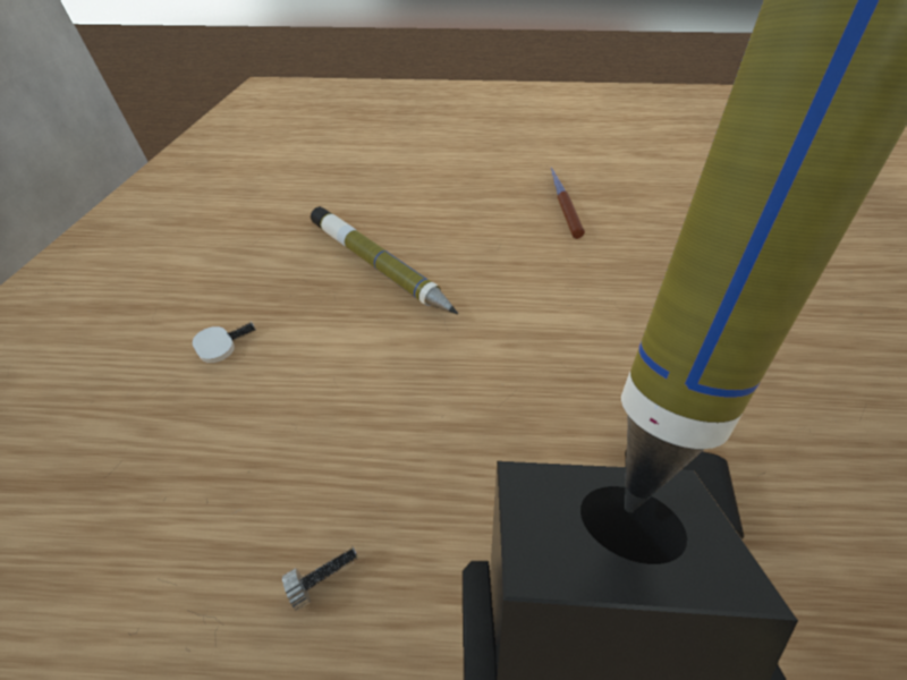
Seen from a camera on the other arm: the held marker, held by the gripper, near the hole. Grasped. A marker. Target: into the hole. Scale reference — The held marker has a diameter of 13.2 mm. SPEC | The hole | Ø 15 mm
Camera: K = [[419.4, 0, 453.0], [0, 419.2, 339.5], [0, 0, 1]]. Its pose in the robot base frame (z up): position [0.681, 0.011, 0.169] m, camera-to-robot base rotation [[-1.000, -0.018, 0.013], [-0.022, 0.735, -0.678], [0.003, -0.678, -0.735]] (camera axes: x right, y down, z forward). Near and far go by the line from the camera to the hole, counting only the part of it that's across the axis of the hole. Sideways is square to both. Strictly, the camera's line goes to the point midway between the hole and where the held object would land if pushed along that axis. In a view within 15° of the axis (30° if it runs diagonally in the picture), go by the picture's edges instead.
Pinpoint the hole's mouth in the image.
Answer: (631, 521)
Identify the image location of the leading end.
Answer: (629, 509)
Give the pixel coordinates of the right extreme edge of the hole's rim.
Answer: (687, 541)
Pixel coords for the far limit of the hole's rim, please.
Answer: (638, 490)
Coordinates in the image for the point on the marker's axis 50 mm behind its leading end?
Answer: (784, 167)
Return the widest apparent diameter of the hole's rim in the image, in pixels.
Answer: 113 px
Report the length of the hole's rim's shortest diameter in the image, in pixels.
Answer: 68 px
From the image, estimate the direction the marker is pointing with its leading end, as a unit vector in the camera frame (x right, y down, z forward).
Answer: [-0.07, 0.85, 0.52]
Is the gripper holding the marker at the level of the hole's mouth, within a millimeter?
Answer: Yes
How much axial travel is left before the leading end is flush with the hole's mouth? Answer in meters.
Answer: 0.0003 m
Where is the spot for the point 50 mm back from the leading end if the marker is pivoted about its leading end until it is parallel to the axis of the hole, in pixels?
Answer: (705, 159)
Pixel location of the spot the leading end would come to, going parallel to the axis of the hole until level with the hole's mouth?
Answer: (628, 510)
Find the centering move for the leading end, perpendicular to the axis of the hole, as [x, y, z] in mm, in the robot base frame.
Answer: [0.4, 2.0, 0.9]
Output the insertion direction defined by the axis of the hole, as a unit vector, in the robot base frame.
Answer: [0.00, 0.42, -0.91]
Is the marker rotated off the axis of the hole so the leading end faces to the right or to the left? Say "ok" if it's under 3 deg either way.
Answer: Left
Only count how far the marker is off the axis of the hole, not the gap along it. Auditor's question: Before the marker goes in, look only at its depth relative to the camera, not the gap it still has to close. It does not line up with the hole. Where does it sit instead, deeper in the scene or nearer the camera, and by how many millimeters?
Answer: Deeper in the scene, 2.1 mm
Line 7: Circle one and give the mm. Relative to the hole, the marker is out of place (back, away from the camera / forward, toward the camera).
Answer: Back, away from the camera, 2.1 mm
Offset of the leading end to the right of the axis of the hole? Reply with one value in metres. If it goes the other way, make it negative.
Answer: -0.0007
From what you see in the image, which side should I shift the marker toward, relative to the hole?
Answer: The right
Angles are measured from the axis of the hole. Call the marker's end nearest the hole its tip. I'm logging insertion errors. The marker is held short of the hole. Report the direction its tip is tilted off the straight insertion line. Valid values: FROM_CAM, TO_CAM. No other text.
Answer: FROM_CAM
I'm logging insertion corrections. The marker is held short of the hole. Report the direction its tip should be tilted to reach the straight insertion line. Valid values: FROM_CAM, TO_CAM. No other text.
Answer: TO_CAM
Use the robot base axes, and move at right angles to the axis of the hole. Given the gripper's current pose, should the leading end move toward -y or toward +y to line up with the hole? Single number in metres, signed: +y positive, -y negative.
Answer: 0.0020
